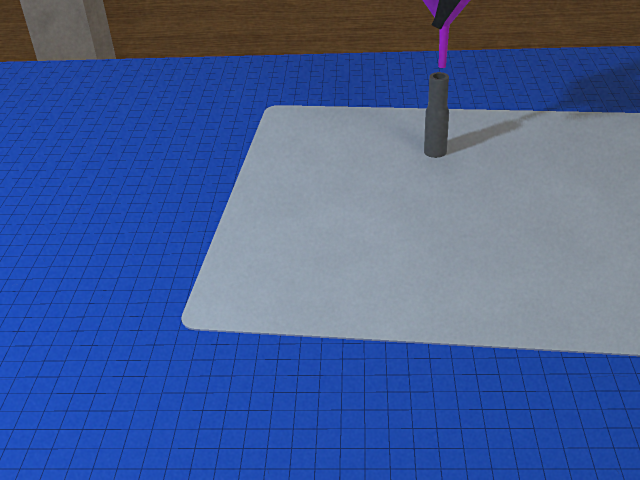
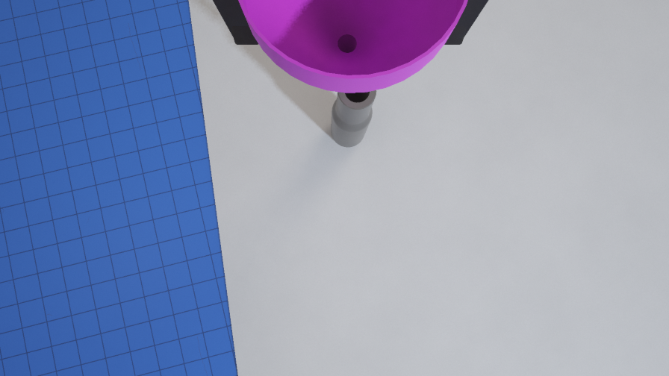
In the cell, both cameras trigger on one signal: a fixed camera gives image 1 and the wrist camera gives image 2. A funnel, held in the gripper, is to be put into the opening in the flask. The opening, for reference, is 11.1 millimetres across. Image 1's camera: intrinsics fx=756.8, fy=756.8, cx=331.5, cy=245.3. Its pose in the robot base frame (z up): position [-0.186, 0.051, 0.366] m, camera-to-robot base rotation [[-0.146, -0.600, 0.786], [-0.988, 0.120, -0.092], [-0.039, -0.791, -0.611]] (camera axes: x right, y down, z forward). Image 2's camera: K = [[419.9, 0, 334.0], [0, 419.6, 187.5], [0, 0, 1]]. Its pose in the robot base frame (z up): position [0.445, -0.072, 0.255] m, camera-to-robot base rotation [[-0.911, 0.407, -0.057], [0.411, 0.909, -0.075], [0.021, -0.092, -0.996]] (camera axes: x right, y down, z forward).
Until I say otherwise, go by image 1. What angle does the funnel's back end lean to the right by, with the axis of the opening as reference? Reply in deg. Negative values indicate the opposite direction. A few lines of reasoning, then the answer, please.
Tip at (442, 66)
30 mm back along its center line: (444, 33)
If it were straight, that would be at (443, 33)
The difference has a component of 0.2 px to the right
At about 1.19 px/mm, that's 0.2 / 1.19 = 0.2 mm
Its back end leans asin(0.2 / 30) = 0° that way
Answer: 0
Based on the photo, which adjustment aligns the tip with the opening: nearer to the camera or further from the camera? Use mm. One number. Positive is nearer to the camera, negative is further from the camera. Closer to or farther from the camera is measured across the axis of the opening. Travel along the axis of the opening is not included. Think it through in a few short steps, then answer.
Image 1: tip at (442, 66), opening at (439, 76)
Image 2: tip at (344, 82), opening at (357, 90)
Let g be the gap along the axis, d the offset away from image 1's camera, and s the offset to the right in image 1
s ≈ 2.2 mm
In image 1 it looks 8.1 mm out along the axis: 0.91 g + 0.42 d = 8.1
In image 2 it looks -5.9 mm across the axis (right is positive): -0.93 d - 0.36 s = -5.9
Solving: g = 6.4 mm, d = 5.5 mm
Answer: +5.5
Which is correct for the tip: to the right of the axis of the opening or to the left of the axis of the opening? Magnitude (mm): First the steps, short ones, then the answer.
Tip at (442, 66), opening at (439, 76)
Gap along the axis ≈ 6.4 mm
Pushed straight in, it lands at (441, 73)
Its miss has a component of 2.5 px to the right
Scale that way ≈ 1.15 px/mm
Offset = 2.5 / 1.15 = 2.2 mm
Answer: 2.2 mm right
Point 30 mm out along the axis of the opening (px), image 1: (440, 43)
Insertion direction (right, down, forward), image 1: [0.04, 0.79, 0.61]
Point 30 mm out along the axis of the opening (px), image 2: (363, 63)
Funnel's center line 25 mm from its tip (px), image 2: (346, 58)
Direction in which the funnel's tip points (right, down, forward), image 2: [0.00, 0.09, 1.00]
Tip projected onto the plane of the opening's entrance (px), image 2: (343, 87)
